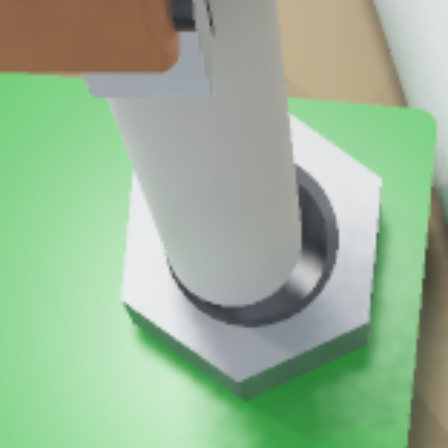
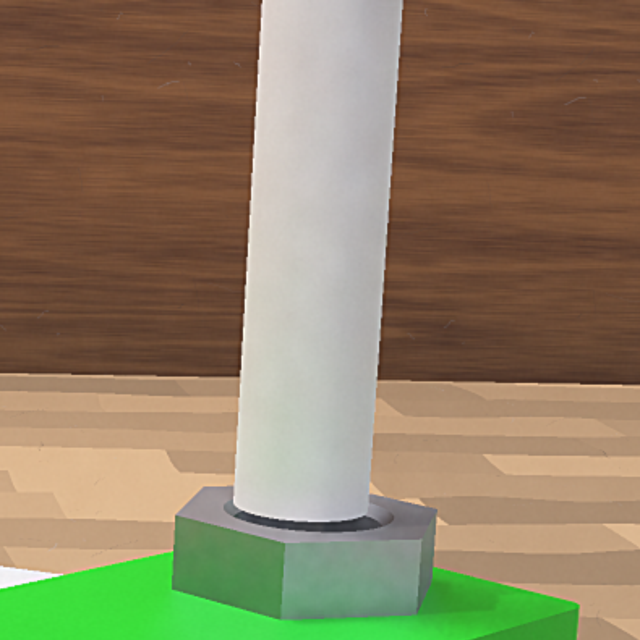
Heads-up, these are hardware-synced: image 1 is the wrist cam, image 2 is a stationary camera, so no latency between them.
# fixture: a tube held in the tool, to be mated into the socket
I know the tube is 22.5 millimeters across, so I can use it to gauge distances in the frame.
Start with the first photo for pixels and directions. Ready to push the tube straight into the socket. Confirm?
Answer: Not yet. Move the tube 2.8 mm to the right. Then slide it straight in.
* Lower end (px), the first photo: (233, 237)
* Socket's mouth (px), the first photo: (251, 239)
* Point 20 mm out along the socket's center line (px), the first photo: (241, 193)
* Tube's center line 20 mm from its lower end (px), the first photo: (222, 190)
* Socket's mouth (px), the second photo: (308, 511)
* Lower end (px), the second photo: (300, 506)
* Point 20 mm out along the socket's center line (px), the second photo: (316, 395)
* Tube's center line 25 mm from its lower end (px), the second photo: (309, 358)
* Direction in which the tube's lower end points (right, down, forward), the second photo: [-0.05, 0.98, 0.19]
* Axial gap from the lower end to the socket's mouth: 1.5 mm
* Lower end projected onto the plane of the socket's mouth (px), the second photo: (300, 514)
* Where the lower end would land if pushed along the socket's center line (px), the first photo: (234, 240)
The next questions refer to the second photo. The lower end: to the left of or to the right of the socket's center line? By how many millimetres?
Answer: 1.4 mm left
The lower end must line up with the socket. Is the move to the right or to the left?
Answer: Right
